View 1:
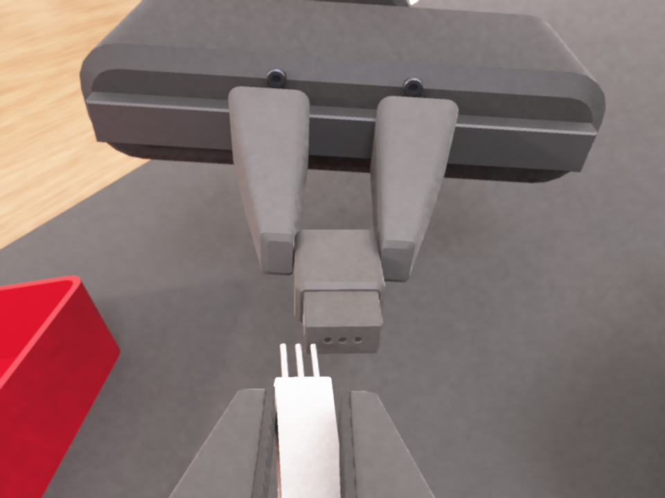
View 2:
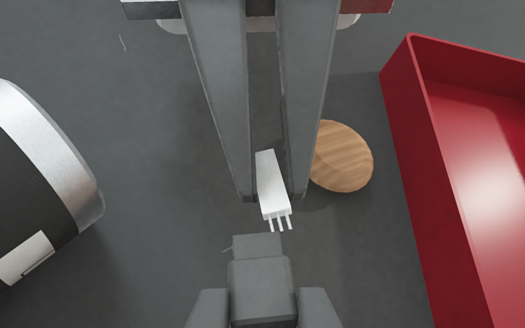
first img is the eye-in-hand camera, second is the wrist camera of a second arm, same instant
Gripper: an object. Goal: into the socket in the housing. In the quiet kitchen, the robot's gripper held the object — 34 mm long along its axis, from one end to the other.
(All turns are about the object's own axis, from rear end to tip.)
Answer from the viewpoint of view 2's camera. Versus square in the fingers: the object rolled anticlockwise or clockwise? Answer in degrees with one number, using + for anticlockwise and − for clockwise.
9
